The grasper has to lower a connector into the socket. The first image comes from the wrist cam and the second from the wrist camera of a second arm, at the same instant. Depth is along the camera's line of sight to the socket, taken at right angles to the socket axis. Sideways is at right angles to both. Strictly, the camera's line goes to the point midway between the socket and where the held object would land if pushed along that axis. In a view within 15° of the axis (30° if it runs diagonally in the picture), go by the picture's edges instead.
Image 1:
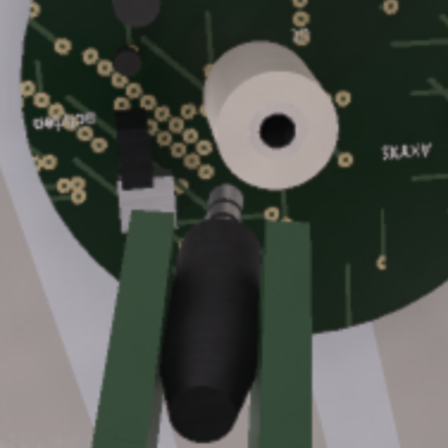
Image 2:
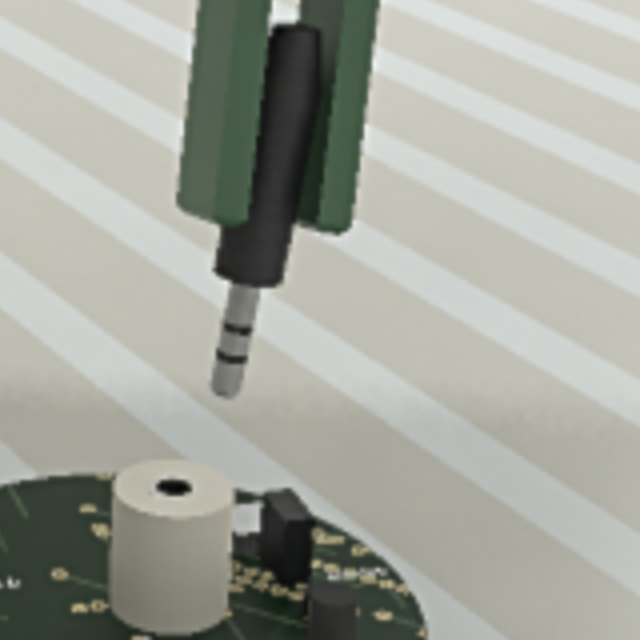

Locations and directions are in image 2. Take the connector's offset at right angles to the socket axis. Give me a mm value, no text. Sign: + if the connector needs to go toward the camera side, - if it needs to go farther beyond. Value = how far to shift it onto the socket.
6

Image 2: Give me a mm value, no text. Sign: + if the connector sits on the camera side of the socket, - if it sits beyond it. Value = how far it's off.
-6

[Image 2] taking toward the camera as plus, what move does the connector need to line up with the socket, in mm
+6 mm

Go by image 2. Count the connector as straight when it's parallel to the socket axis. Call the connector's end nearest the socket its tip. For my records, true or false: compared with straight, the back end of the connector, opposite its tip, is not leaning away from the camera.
False

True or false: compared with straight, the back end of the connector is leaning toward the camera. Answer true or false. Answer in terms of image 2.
false

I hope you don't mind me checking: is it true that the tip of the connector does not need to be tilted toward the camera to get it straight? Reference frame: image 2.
Yes

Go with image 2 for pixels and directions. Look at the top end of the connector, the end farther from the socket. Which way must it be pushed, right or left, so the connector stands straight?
Left

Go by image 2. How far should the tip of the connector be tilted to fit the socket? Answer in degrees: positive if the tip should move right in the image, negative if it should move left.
+7°

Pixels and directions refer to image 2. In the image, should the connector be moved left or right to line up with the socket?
Left

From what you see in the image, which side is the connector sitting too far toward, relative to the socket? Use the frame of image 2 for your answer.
The right
